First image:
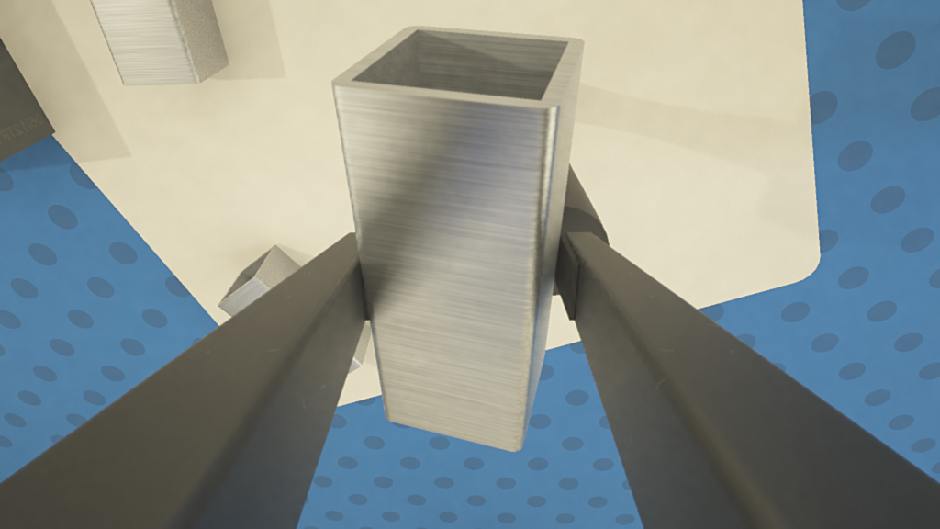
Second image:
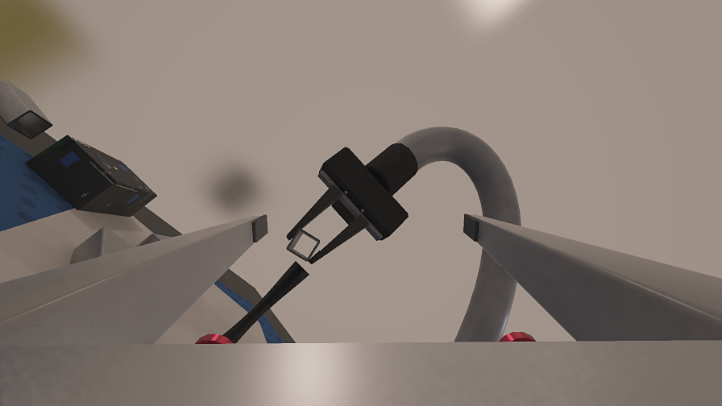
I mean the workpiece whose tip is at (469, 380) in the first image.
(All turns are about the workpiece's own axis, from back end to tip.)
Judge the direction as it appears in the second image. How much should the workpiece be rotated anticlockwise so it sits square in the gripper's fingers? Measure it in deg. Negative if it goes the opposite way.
-16
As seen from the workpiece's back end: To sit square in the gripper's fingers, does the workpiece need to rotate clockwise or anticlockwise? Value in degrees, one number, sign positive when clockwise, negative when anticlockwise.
-16
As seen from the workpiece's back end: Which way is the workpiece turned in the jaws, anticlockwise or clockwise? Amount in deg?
clockwise, 16°
